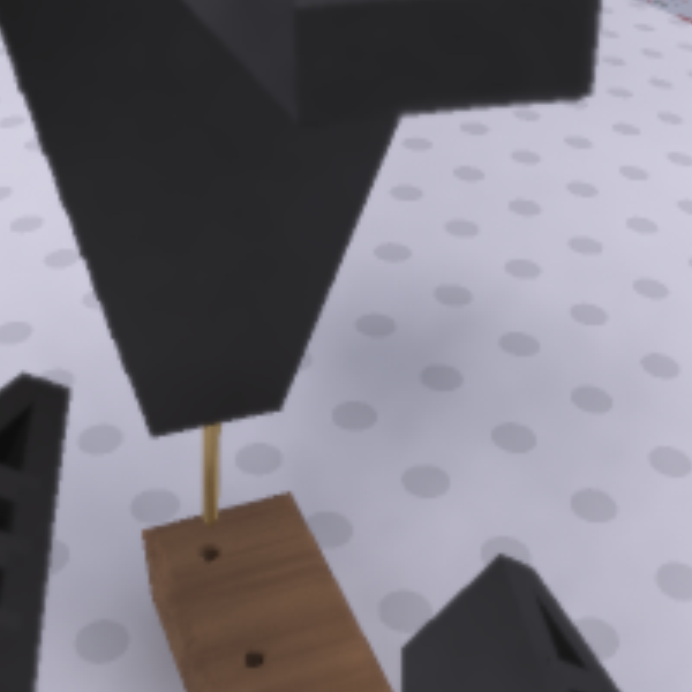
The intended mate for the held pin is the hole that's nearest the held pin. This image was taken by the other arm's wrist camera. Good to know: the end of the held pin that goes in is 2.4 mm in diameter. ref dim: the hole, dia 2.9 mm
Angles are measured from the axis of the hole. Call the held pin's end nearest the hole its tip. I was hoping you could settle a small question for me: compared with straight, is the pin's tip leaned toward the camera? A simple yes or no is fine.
No
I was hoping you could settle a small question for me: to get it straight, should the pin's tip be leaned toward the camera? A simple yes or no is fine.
Yes
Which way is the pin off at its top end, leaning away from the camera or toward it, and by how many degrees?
Toward the camera, 9°
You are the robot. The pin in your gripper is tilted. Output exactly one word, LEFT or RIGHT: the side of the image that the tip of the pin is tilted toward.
LEFT
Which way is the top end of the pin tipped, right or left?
It's tipped right.
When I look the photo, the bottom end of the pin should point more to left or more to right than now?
right
